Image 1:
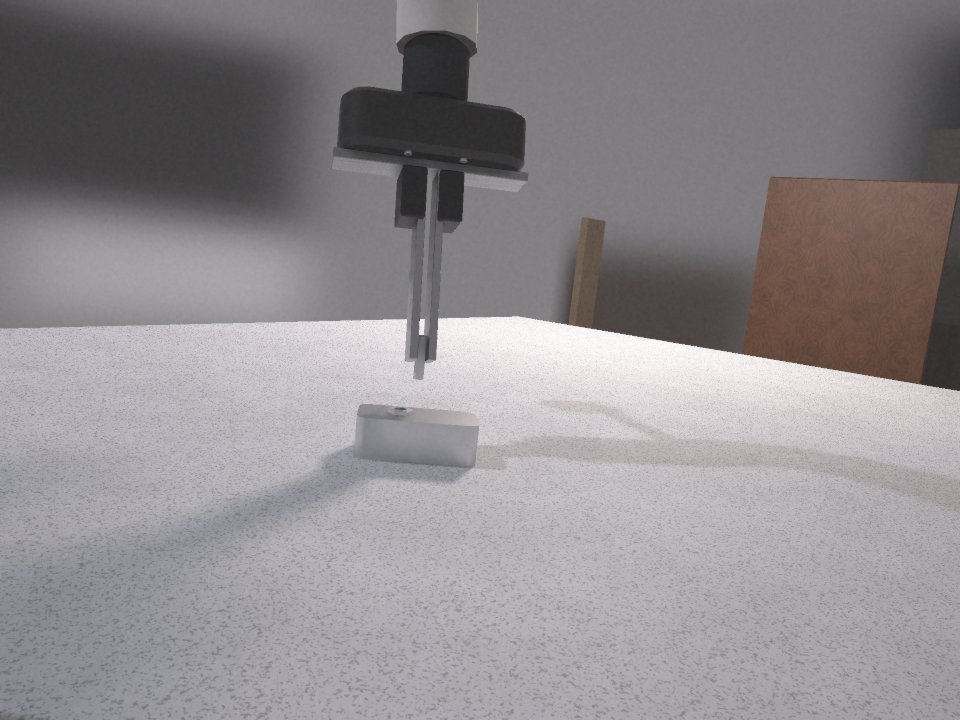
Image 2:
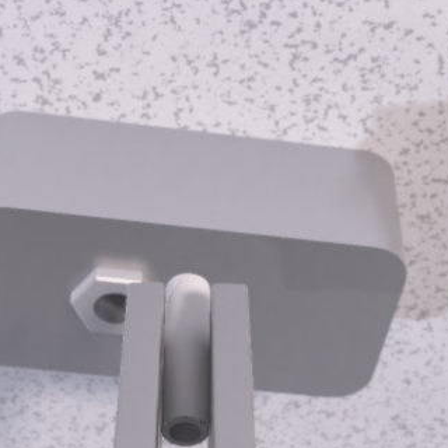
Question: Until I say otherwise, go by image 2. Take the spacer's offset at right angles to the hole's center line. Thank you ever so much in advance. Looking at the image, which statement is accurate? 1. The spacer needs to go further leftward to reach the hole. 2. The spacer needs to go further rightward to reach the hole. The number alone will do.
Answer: 1
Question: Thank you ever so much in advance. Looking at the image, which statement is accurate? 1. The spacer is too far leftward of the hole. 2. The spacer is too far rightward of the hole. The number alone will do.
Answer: 2
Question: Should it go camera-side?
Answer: No.
